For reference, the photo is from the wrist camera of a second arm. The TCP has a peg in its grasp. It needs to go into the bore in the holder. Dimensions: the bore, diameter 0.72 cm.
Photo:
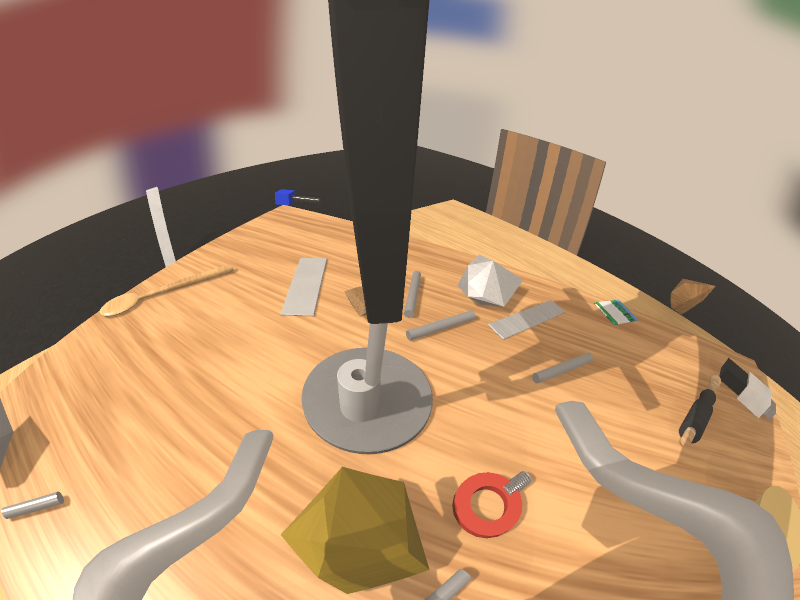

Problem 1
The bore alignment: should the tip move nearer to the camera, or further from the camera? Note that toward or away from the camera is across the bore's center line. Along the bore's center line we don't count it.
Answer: Further
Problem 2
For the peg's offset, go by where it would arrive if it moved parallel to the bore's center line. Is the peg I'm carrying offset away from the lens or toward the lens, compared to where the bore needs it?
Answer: It's offset toward the lens.
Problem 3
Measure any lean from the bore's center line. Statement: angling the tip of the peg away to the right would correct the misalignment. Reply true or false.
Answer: true
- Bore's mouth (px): (358, 374)
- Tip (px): (372, 380)
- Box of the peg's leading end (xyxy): [364, 374, 379, 385]
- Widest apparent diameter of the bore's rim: 15 px
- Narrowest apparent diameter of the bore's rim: 11 px
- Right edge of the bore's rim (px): (366, 374)
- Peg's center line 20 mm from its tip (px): (375, 348)
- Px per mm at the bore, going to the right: 2.1
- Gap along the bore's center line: 2.8 mm
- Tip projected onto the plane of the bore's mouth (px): (372, 383)
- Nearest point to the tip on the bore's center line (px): (358, 370)
